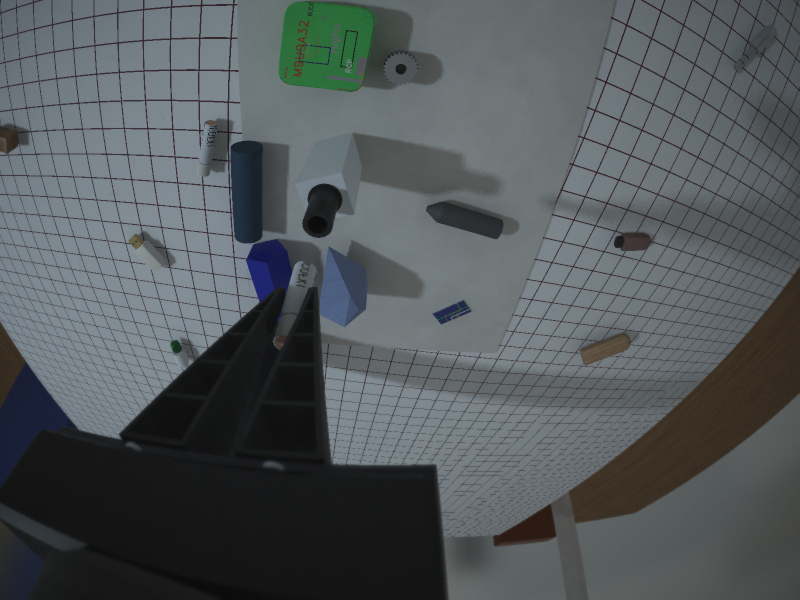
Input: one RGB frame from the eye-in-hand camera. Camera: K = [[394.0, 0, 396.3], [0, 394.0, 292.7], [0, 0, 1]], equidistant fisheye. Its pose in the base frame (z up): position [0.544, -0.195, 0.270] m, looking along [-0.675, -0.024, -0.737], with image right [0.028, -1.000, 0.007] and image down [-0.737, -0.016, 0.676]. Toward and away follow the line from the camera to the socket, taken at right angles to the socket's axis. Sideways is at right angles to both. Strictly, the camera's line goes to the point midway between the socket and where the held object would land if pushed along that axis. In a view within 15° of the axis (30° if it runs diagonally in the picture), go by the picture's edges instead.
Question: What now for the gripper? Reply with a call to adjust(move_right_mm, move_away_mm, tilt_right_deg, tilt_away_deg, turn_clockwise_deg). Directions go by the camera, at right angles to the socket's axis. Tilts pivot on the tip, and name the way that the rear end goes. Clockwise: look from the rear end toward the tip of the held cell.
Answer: adjust(-0.1, 0.0, 0, 0, 0)
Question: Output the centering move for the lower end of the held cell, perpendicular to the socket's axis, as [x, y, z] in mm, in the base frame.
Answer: [0.0, 0.1, 0.0]
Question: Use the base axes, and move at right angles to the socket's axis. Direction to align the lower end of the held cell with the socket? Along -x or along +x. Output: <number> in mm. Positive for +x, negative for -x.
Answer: 0.0
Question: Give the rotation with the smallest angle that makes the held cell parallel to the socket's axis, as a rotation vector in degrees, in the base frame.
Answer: [0, 0, 0]
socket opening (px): (317, 225)
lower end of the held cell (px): (305, 269)
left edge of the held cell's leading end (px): (294, 266)
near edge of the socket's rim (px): (319, 216)
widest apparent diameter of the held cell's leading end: 22 px
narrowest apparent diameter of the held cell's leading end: 17 px
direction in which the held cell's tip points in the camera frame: [-0.01, -0.68, 0.74]
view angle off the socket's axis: 34.1 deg
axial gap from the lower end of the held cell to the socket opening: 37.0 mm
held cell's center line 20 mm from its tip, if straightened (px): (297, 300)
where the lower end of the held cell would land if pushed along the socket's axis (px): (317, 225)
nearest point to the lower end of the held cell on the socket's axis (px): (305, 269)
